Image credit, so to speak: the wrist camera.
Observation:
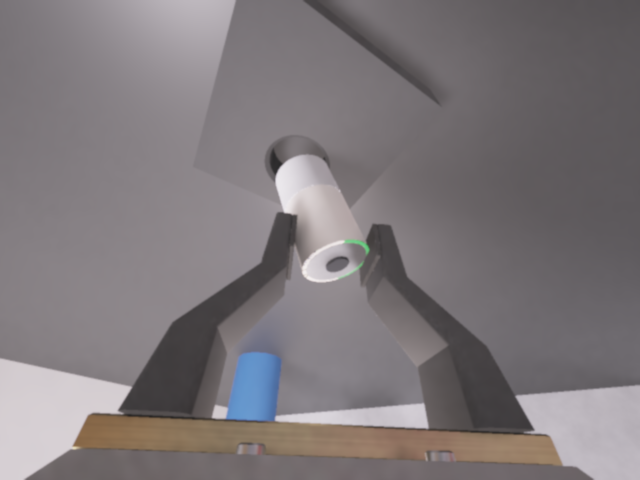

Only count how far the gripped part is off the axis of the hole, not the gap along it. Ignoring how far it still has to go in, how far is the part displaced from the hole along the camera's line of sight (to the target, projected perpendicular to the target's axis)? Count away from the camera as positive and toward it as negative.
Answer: +2.6 mm
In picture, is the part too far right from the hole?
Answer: Yes
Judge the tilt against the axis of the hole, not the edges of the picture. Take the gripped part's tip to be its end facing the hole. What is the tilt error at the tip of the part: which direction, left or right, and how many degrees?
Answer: Left, 18°
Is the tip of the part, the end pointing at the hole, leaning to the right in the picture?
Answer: No
